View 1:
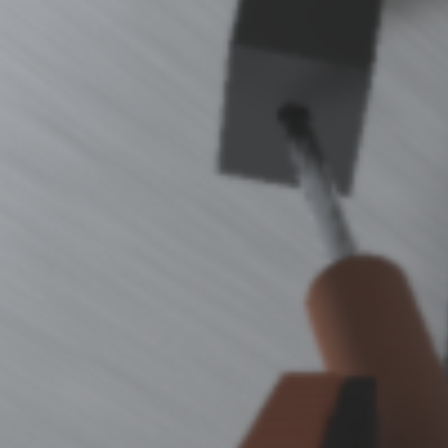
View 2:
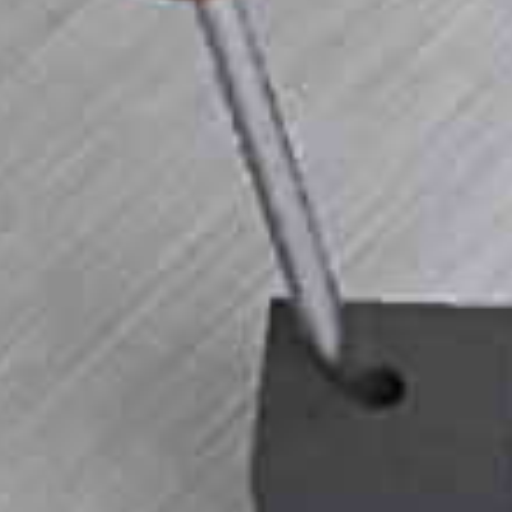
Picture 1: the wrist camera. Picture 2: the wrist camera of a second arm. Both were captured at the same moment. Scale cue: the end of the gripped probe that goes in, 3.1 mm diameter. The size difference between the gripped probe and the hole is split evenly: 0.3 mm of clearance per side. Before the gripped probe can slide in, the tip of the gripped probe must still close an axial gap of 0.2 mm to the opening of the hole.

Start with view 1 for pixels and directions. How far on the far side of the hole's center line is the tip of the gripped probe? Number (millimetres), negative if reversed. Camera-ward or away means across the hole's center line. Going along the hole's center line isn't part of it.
-2
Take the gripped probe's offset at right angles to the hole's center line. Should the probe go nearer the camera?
No
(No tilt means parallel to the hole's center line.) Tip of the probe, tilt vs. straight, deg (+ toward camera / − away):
-13.6°
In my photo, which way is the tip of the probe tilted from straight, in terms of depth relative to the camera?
Away from the camera
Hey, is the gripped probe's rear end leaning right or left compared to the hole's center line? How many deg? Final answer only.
right, 15.2°
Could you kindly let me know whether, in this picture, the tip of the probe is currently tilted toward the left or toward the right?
The tip is tilted toward the left.
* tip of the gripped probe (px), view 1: [288, 103]
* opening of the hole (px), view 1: [294, 117]
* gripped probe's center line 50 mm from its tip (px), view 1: [395, 401]
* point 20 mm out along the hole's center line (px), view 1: [271, 251]
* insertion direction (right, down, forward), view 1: [0.03, -0.80, 0.60]
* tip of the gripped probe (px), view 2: [348, 395]
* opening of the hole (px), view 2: [378, 387]
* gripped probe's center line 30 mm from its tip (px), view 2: [222, 19]
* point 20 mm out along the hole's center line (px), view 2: [359, 200]
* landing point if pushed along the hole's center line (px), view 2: [348, 397]
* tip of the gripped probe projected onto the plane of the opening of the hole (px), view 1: [288, 102]
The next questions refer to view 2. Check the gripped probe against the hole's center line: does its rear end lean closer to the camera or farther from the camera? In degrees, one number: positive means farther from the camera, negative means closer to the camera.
17.8
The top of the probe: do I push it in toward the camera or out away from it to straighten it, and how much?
In toward the camera, 17.8 degrees
